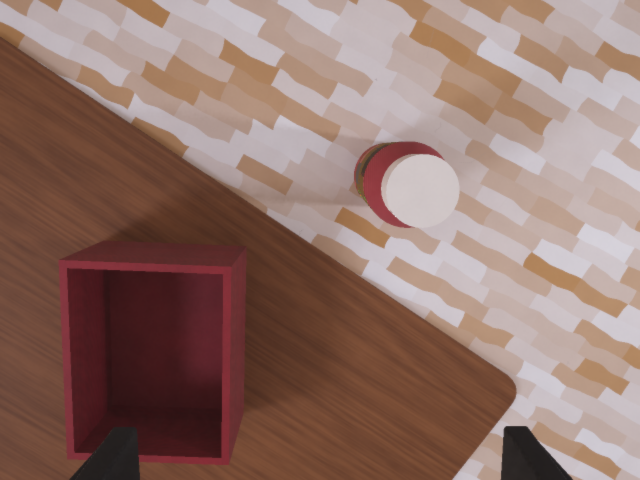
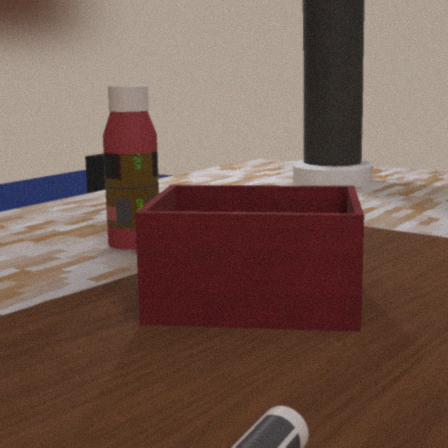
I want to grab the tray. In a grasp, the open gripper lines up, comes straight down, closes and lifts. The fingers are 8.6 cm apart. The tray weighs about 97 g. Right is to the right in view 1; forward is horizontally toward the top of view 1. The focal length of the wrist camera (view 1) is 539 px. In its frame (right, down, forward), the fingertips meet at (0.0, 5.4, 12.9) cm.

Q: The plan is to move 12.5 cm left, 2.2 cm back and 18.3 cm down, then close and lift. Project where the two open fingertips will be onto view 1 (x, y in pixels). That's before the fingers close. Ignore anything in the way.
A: (29, 317) and (177, 317)

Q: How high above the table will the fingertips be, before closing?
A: 1.9 cm

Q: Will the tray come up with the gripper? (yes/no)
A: yes
